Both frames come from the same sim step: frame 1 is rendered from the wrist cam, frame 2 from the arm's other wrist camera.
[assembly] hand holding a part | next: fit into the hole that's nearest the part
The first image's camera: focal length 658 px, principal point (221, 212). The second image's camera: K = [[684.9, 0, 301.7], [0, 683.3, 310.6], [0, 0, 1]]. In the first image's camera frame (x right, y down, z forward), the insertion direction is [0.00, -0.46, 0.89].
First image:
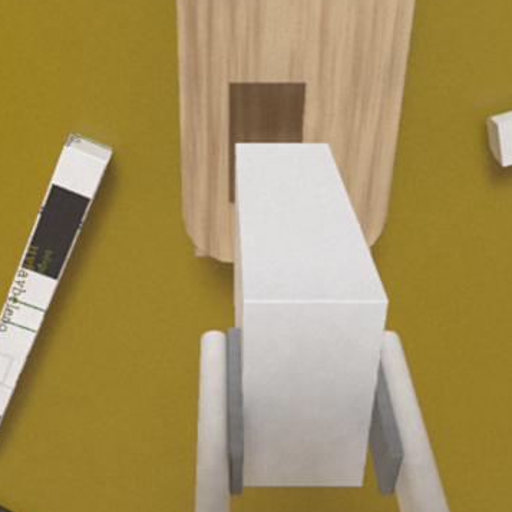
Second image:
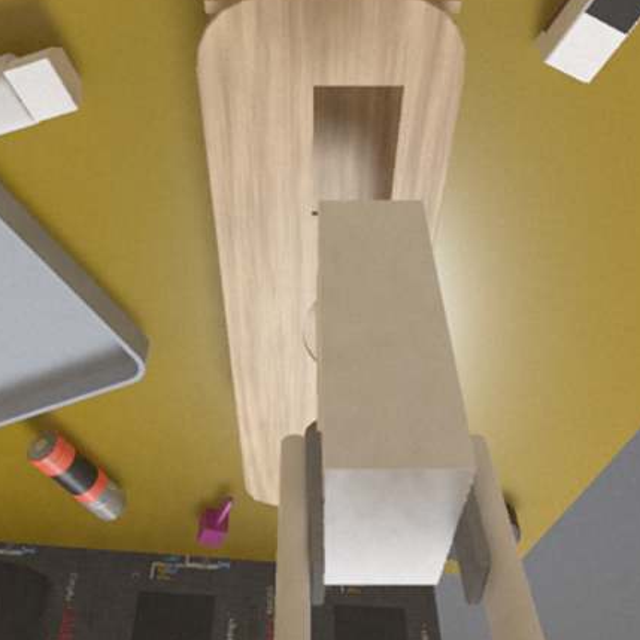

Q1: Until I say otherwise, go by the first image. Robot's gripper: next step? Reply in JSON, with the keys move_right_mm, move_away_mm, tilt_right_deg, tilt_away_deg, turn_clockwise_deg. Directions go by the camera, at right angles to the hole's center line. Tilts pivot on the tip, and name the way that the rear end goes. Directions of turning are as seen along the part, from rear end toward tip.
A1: {"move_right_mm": -0.3, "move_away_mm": -0.1, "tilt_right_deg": 0, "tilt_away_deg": 0, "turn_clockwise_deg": 0}
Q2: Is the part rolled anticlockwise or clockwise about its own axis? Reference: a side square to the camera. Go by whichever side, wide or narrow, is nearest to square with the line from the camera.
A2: clockwise
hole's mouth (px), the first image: (265, 146)
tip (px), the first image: (278, 218)
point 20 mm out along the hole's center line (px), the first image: (269, 173)
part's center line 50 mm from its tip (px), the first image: (299, 348)
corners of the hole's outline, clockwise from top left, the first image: (229, 82), (306, 82), (298, 205), (228, 205)
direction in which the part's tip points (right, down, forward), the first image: [0.00, -0.46, 0.89]
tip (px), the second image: (364, 270)
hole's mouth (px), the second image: (354, 155)
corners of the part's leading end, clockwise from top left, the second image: (318, 199), (422, 199), (402, 330), (315, 330)
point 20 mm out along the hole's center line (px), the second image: (358, 199)
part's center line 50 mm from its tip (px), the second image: (381, 461)
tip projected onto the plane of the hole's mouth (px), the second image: (353, 155)
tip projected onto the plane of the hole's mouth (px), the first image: (266, 146)
